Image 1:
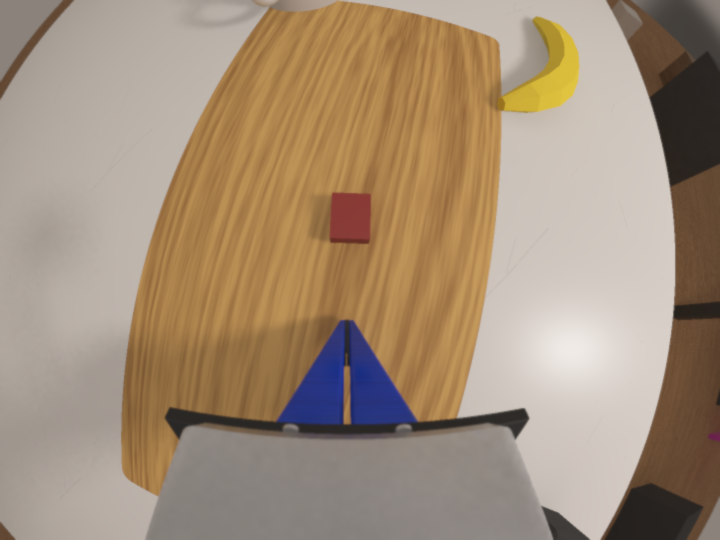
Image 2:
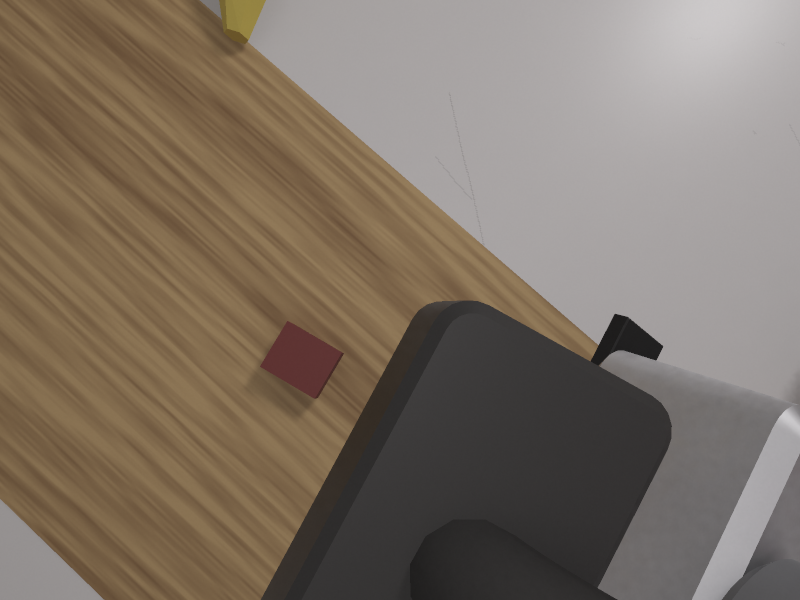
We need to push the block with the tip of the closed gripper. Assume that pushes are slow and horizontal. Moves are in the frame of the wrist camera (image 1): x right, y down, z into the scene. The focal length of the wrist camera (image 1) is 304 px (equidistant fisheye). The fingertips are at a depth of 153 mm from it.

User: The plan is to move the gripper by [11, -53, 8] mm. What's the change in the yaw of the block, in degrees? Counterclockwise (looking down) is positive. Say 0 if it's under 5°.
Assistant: 28

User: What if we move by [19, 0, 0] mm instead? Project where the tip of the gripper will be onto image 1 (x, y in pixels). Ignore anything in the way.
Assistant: [383, 324]

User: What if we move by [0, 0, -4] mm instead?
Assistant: [346, 325]
